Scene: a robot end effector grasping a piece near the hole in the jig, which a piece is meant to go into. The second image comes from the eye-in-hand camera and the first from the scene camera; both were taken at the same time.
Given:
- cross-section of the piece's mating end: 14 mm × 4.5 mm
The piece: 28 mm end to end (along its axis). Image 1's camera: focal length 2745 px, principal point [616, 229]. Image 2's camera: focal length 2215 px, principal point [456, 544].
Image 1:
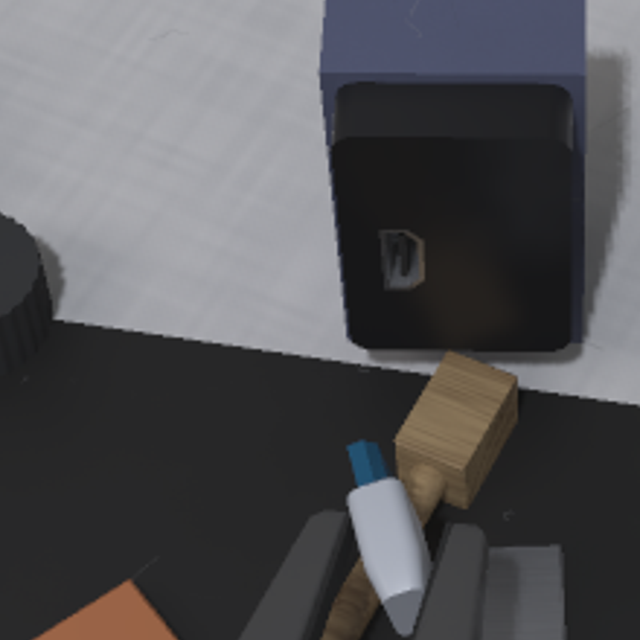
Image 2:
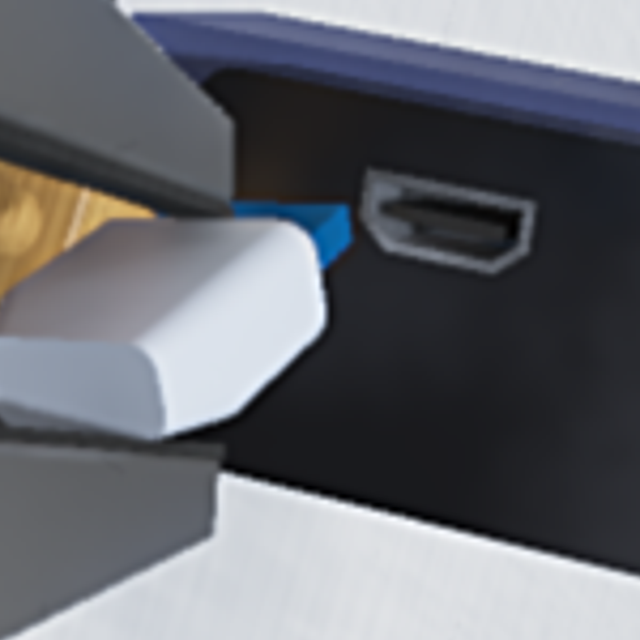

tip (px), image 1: [370, 462]
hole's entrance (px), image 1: [403, 259]
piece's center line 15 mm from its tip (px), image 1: [391, 540]
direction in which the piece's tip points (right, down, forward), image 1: [-0.27, -0.76, 0.59]
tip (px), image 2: [266, 231]
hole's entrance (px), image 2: [444, 223]
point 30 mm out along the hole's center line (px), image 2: [316, 258]
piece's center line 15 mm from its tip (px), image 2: [171, 308]
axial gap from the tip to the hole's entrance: 41 mm
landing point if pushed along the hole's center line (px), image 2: [451, 188]
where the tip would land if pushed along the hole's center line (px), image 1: [383, 259]
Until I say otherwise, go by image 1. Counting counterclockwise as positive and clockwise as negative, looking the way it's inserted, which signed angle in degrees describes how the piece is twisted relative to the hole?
11°
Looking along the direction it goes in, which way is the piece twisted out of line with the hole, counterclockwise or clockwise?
It's twisted 11° counterclockwise out of line.
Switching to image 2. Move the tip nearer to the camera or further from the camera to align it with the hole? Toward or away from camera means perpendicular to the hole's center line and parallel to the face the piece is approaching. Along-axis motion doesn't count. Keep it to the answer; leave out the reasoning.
further
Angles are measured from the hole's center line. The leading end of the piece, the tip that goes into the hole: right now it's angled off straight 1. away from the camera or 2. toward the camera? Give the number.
2
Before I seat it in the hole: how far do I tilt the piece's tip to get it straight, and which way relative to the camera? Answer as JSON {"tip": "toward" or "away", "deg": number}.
{"tip": "away", "deg": 7}
